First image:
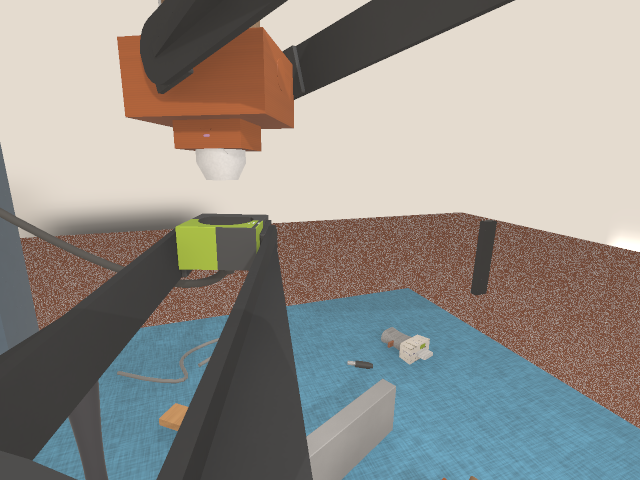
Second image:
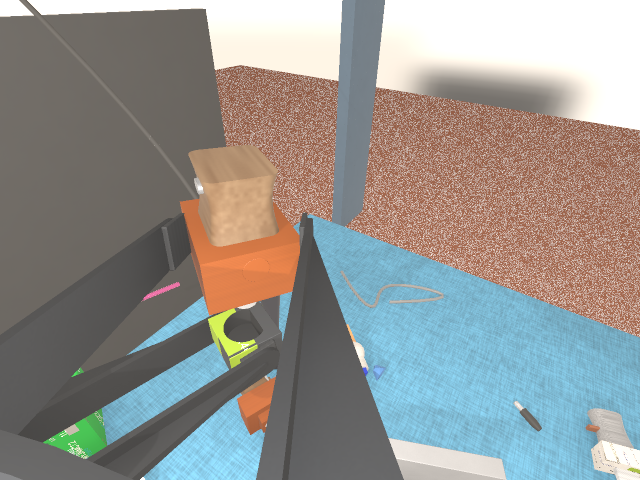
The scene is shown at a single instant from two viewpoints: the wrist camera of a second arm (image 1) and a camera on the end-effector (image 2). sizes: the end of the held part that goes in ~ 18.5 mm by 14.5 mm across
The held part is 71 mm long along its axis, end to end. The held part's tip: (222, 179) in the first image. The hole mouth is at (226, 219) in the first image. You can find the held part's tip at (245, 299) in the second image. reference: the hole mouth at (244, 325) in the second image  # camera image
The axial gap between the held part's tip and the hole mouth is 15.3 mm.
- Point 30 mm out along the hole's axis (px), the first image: (222, 140)
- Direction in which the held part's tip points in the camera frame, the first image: [0.00, 0.98, 0.20]
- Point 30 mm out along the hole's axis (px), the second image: (237, 282)
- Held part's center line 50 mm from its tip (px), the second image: (236, 210)
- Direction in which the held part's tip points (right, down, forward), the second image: [-0.05, 0.83, 0.56]
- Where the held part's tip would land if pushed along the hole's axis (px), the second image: (248, 320)
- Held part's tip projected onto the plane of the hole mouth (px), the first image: (224, 218)
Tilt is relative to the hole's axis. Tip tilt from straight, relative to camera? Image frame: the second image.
2° toward the camera.
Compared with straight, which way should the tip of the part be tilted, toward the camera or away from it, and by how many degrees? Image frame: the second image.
Away from the camera, 2°
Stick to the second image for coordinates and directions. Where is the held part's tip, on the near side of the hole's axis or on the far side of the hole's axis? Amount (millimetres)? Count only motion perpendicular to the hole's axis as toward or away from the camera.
Far side, 2 mm
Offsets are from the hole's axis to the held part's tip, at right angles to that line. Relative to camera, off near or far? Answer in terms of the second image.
Far
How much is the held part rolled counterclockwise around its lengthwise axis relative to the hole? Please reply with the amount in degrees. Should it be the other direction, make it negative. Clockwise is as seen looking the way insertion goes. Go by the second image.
-8
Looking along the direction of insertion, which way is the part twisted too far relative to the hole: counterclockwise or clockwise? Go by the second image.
clockwise
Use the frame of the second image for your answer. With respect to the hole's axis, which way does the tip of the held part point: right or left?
Left
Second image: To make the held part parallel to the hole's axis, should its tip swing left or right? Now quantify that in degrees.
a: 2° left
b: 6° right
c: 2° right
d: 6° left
c
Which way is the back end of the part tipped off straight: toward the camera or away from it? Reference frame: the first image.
The back end is tipped away from the camera.
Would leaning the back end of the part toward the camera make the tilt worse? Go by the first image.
No
